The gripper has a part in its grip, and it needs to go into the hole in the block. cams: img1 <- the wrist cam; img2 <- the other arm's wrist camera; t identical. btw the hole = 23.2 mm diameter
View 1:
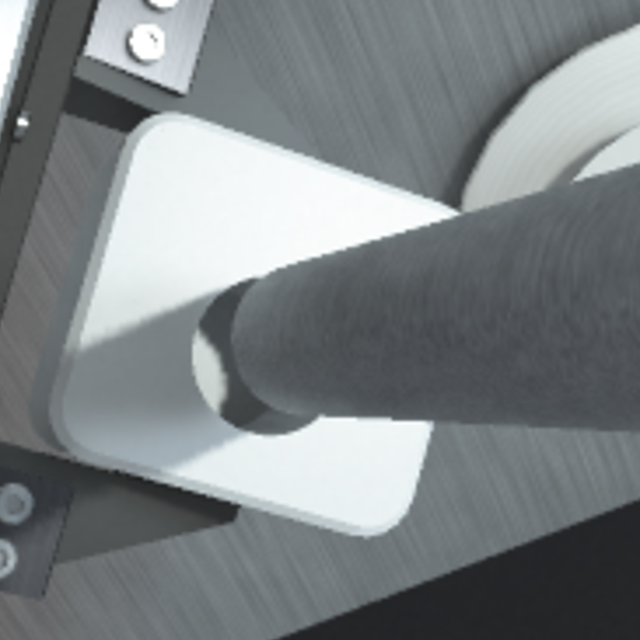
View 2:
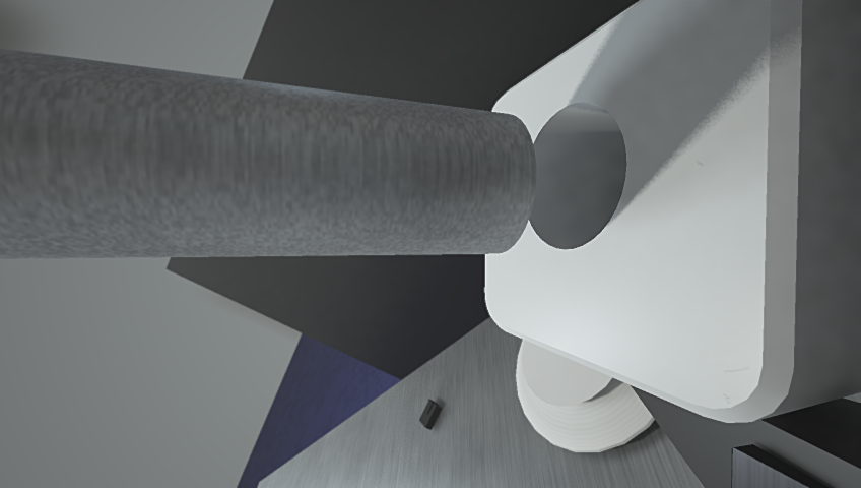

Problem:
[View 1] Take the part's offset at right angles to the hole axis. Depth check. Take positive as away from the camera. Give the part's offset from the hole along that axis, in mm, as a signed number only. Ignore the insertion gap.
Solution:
+1.2

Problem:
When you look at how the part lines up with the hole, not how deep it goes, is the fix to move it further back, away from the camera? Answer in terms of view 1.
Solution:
No

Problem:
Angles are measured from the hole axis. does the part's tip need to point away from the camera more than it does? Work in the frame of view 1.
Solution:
yes

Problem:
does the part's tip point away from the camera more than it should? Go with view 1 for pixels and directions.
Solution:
no

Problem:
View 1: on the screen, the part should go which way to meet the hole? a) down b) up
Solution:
a
